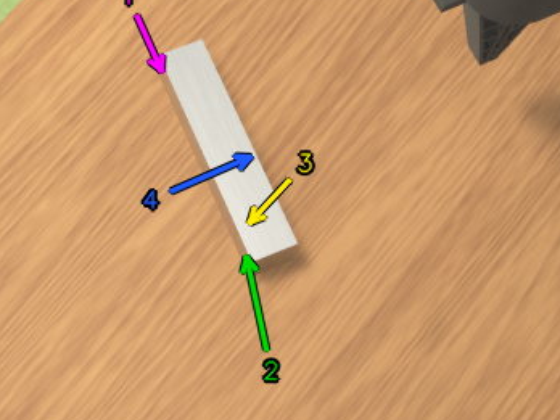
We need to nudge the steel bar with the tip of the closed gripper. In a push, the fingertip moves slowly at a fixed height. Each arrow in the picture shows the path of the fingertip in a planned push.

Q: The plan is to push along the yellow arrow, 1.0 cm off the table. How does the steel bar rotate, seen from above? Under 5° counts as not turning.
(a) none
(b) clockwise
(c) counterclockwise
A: b
